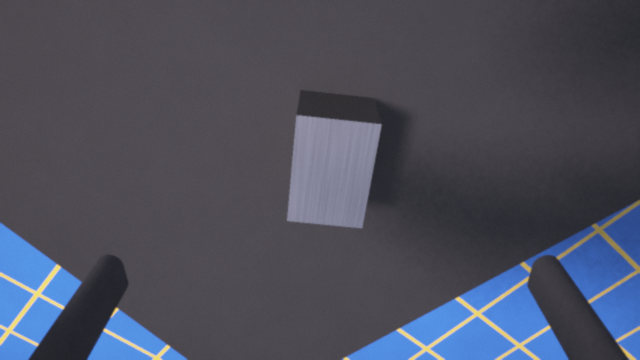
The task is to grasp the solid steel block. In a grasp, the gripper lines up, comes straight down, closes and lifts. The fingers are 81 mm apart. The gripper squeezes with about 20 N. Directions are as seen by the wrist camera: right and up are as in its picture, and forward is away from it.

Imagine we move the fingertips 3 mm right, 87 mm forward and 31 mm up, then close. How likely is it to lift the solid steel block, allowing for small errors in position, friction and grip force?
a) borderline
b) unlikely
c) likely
c

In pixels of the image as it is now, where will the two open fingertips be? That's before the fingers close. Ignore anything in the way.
[230, 149] and [435, 149]
